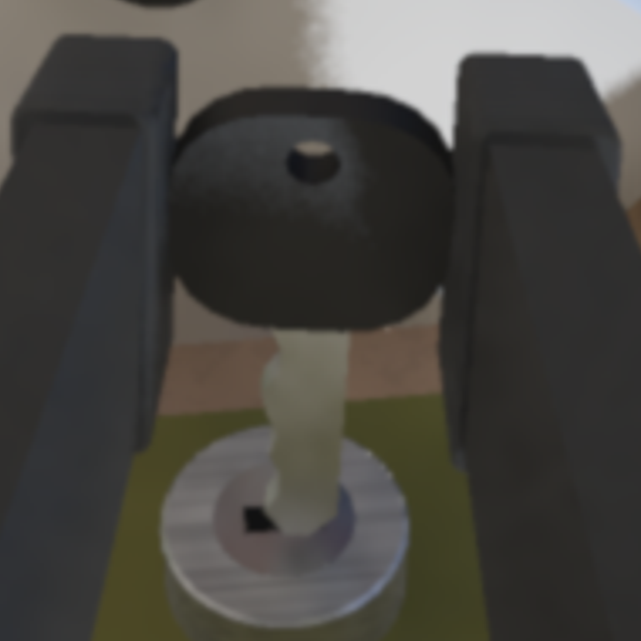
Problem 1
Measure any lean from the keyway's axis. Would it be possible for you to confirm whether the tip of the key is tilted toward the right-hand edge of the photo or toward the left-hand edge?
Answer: It is tilted toward the left-hand edge.

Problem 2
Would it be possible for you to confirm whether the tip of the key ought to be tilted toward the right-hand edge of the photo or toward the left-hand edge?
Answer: It ought to be tilted toward the right-hand edge.

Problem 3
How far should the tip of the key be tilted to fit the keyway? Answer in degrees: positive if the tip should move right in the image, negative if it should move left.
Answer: +2°

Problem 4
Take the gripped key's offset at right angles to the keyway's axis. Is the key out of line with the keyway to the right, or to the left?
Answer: right

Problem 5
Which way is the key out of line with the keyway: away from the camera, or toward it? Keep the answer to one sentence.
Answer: It is out of line toward the camera.

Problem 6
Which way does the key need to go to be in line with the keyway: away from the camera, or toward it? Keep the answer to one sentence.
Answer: It needs to go away from the camera.

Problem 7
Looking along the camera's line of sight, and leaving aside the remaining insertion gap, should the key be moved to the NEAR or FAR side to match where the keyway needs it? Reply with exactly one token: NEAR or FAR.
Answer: FAR

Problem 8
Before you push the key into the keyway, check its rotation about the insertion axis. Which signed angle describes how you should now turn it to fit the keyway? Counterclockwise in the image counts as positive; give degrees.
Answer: +8°
